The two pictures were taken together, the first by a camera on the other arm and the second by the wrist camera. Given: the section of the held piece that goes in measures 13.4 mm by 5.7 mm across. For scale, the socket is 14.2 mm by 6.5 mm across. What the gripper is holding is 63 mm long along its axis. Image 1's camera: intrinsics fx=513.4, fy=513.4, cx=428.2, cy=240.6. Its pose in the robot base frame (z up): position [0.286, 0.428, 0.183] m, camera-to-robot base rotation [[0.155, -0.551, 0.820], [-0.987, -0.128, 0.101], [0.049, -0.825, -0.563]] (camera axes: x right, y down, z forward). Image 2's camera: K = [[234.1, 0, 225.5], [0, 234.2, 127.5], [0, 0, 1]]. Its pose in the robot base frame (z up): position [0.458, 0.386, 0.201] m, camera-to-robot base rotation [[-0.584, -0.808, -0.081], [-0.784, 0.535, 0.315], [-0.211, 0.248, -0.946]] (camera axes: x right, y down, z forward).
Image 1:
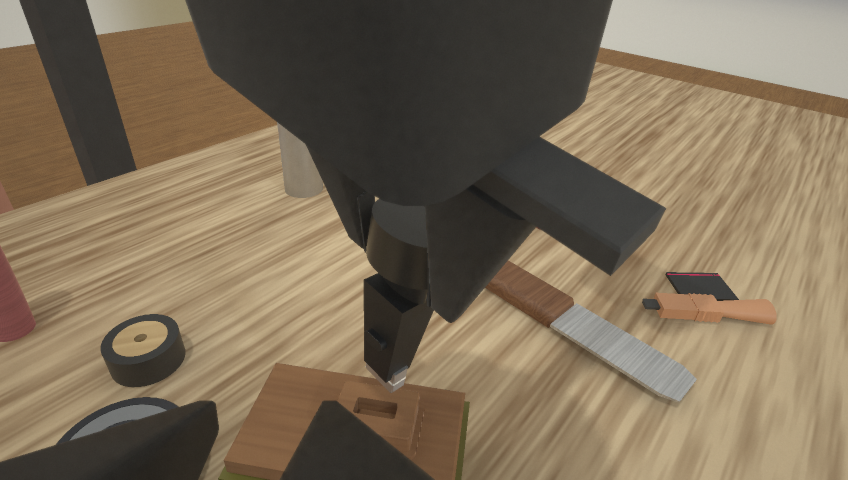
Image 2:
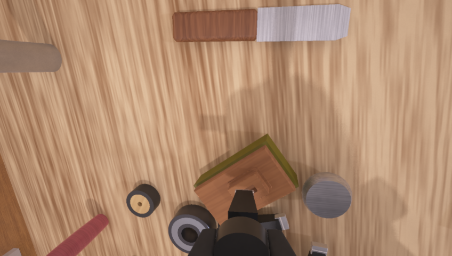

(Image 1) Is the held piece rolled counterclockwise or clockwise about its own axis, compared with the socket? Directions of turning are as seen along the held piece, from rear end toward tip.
clockwise
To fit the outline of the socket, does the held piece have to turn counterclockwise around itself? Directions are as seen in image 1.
yes
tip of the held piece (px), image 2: (244, 193)
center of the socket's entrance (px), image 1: (375, 407)
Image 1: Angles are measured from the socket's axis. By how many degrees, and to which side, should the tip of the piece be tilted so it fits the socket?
8° to the right
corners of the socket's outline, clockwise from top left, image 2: (238, 192), (253, 184), (257, 191), (242, 199)
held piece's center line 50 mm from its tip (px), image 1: (408, 258)
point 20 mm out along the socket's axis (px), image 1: (375, 366)
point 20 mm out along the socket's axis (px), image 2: (244, 206)
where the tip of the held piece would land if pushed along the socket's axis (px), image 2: (246, 186)
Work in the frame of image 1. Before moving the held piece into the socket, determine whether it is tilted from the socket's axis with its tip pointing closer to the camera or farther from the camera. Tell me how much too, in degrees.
farther, 2°
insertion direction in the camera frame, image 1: [-0.05, 0.82, 0.56]
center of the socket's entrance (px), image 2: (247, 191)
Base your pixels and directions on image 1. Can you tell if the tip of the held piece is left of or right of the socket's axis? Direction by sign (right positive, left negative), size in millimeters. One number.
+2.9
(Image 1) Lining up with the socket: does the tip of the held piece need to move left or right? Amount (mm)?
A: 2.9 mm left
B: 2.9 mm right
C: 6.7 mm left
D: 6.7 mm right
A
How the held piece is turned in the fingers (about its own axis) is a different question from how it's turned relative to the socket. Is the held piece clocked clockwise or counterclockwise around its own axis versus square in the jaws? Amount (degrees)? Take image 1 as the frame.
clockwise, 1°
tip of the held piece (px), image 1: (384, 376)
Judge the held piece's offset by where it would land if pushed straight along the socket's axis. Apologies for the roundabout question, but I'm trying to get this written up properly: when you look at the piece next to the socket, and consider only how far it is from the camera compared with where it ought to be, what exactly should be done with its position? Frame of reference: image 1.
Move it closer to the camera
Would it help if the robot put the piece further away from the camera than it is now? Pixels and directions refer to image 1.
No
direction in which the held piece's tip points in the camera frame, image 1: [-0.18, 0.80, 0.57]
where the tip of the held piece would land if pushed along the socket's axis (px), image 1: (384, 397)
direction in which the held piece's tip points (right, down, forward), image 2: [0.10, -0.17, 0.98]
